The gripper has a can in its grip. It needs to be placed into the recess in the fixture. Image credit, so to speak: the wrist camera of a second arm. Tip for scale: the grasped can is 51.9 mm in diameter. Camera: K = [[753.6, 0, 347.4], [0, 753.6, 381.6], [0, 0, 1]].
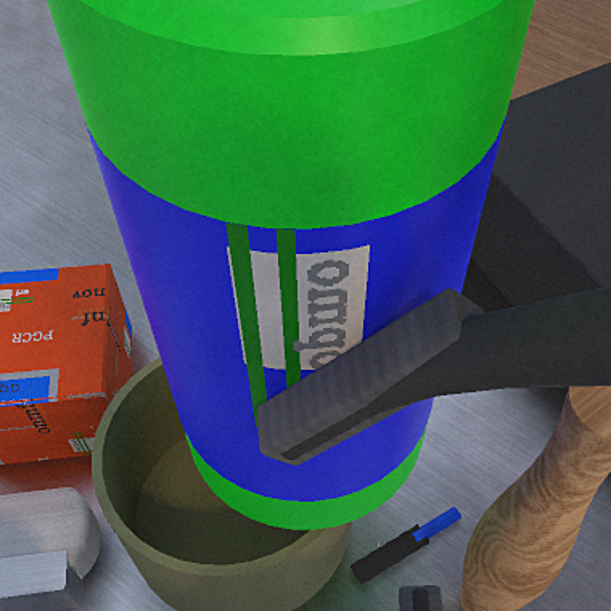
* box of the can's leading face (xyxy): [199, 335, 413, 523]
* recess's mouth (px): (227, 445)
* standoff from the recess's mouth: 9 mm
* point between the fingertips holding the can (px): (264, 276)
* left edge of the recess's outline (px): (101, 460)
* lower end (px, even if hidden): (306, 422)
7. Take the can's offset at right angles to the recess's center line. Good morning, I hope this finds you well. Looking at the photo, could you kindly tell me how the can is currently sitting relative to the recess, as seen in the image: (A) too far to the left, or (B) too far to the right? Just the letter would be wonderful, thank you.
B
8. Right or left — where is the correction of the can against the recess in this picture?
Left
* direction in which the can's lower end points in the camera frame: [-0.03, 0.53, 0.85]
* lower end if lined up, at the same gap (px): (223, 427)
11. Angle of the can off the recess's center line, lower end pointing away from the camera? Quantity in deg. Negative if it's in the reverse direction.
0
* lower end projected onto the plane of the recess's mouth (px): (307, 440)
